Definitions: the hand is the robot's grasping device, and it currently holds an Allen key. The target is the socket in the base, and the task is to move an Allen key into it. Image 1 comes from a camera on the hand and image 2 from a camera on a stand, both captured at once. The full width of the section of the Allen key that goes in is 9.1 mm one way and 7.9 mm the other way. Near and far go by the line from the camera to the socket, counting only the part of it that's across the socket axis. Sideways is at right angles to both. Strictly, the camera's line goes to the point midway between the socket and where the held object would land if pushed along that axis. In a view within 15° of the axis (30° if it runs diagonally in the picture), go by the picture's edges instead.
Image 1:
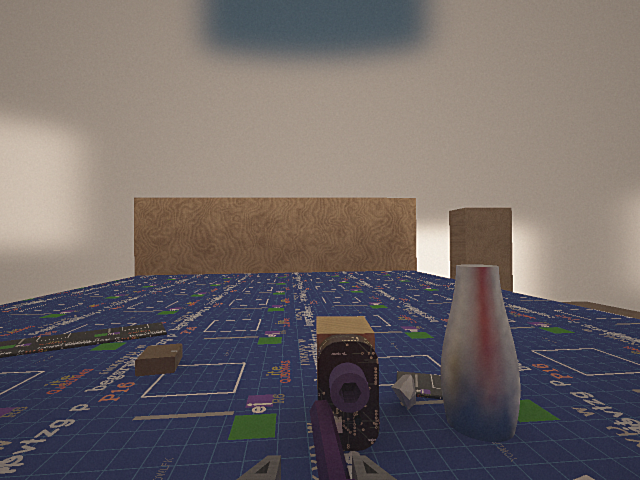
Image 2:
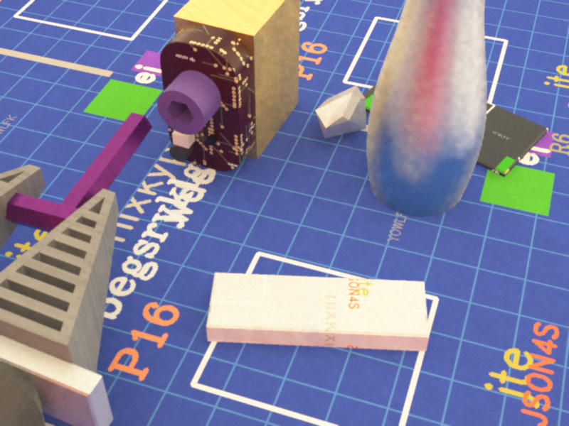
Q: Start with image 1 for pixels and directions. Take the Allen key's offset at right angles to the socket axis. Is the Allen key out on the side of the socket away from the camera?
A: Yes
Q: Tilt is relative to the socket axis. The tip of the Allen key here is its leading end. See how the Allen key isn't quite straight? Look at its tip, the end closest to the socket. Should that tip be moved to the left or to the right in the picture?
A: Right
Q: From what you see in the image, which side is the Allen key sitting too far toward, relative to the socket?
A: The left
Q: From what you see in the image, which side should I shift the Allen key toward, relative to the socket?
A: The right
